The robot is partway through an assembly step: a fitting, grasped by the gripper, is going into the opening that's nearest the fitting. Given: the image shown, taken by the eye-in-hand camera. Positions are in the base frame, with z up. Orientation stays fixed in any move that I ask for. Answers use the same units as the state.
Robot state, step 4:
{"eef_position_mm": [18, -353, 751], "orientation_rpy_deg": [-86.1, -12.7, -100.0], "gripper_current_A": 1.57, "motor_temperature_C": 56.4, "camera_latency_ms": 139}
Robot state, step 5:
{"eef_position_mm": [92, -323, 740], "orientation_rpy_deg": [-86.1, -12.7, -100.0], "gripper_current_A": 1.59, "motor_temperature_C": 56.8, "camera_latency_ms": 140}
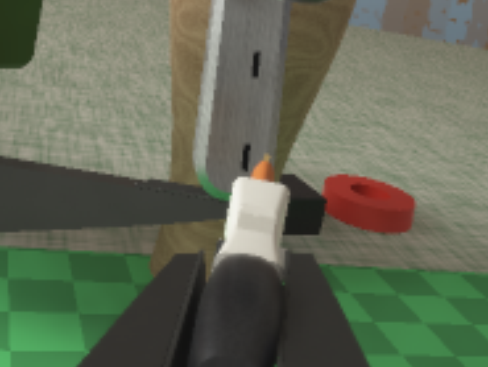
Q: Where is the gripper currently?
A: [92, -323, 740]

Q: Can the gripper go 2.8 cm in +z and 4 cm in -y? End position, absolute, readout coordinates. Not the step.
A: [92, -363, 768]

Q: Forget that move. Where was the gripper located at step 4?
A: [18, -353, 751]
